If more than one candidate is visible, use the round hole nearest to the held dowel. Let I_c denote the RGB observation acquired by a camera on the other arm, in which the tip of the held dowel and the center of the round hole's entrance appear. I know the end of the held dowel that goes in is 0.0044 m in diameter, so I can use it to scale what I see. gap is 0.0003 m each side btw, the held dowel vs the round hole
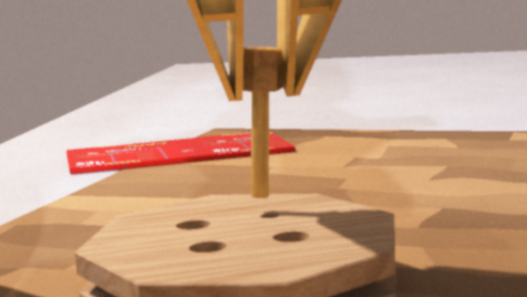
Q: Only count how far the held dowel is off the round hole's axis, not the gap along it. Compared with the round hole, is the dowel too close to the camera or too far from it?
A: Too far
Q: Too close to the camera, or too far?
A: Too far.
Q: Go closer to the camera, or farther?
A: Closer.
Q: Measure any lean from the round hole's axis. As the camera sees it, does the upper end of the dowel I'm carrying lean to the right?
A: Yes
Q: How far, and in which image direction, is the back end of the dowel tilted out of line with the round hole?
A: 3° to the right
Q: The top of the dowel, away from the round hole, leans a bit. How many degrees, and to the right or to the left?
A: 3° to the right
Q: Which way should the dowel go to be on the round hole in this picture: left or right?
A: right
